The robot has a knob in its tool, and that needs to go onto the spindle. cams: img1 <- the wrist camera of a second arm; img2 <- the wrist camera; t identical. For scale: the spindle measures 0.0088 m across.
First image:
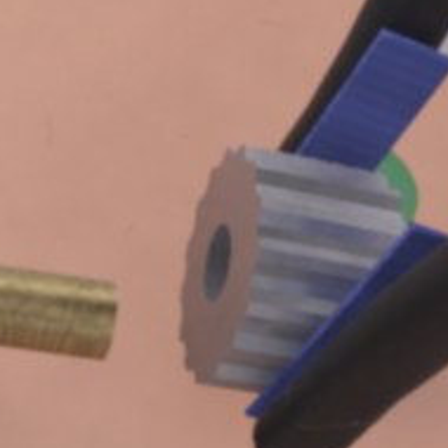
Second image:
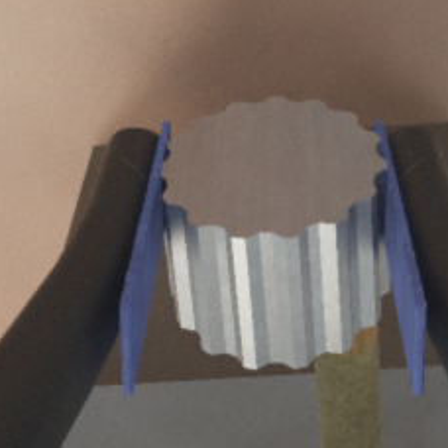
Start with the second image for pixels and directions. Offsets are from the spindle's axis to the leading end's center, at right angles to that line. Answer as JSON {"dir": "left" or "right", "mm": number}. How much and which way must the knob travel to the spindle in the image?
{"dir": "right", "mm": 7.8}
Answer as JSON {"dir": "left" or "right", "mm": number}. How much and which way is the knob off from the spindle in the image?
{"dir": "left", "mm": 7.8}
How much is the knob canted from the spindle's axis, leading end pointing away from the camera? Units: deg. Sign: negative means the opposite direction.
-1.1
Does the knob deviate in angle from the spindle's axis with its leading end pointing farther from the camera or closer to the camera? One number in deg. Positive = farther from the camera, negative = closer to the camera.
-1.1
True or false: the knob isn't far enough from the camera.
True
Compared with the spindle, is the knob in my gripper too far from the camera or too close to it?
It's too close to the camera.
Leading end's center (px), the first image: (217, 263)
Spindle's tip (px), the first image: (107, 321)
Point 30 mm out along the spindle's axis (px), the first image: (353, 358)
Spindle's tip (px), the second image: (344, 329)
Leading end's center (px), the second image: (280, 279)
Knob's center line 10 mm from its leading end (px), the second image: (275, 213)
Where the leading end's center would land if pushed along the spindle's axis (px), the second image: (287, 354)
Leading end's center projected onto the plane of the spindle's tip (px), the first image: (113, 247)
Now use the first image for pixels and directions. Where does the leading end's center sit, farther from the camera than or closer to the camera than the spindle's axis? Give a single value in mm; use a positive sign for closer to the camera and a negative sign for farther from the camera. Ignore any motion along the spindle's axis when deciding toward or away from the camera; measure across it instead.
-2.2
